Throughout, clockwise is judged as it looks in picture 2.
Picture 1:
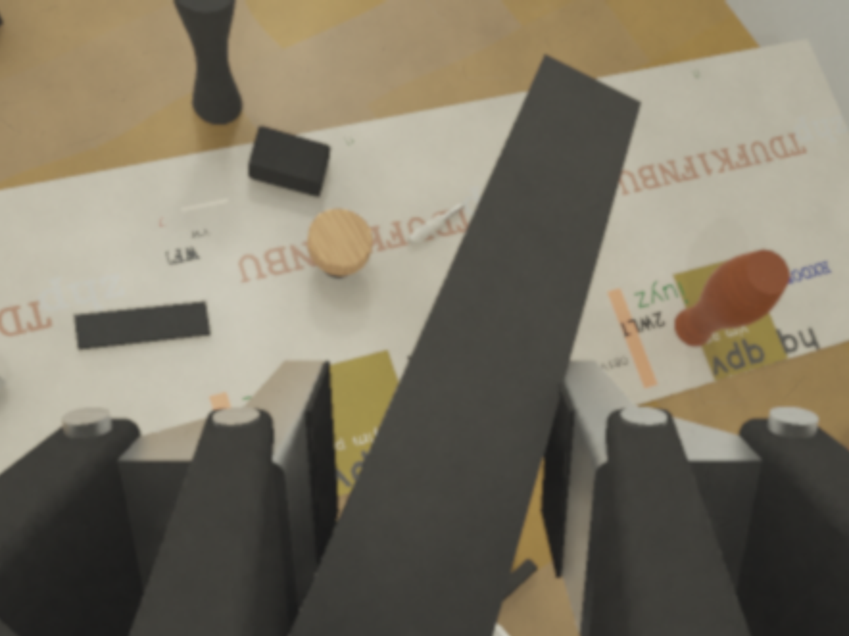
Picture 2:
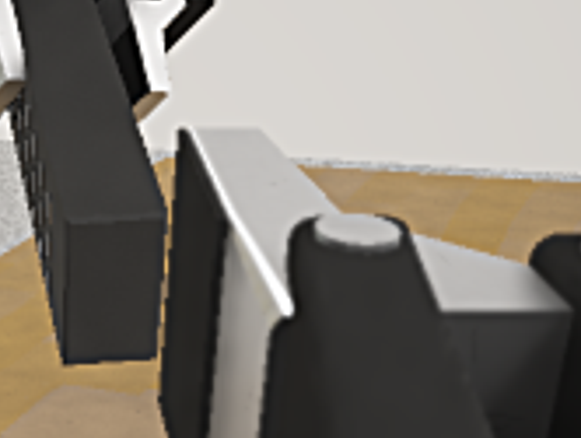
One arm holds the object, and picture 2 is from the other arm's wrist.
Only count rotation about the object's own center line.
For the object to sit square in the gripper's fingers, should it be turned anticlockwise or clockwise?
clockwise
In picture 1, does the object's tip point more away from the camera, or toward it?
away
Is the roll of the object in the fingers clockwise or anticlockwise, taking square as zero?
anticlockwise
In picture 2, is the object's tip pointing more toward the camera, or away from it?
toward
